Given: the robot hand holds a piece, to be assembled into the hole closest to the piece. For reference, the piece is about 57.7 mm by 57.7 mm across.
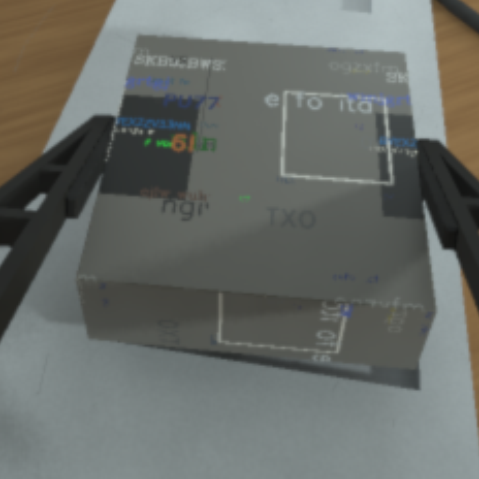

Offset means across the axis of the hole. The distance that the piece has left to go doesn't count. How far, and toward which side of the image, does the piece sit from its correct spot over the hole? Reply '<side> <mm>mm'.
left 3mm
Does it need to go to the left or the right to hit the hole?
right
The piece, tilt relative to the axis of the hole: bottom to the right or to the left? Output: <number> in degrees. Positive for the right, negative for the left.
0.1
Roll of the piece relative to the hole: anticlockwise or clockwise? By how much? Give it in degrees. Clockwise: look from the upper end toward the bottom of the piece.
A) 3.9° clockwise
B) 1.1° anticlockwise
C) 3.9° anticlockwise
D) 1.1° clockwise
C
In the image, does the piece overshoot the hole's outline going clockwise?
No.
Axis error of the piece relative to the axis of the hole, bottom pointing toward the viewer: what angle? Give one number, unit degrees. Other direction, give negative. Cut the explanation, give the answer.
-6.4
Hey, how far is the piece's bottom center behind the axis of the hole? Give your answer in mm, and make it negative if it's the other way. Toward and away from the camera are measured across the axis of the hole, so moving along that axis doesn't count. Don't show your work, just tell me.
-2
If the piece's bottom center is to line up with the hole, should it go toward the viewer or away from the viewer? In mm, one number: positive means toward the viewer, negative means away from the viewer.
-2
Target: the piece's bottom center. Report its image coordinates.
x=258, y=213
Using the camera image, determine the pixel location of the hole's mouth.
x=273, y=234
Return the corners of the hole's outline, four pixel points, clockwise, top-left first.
x=167, y=122, x=408, y=152, x=420, y=390, x=100, y=339
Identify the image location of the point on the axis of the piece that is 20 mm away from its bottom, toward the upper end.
x=262, y=151
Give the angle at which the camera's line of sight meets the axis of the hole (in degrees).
38.9°
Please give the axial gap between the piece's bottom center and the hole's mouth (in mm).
9 mm
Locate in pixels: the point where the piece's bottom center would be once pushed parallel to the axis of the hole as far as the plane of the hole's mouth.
x=257, y=241
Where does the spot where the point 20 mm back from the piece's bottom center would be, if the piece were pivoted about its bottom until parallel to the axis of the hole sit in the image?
x=263, y=142
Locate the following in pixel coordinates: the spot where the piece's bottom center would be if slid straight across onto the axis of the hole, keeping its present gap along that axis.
x=275, y=206
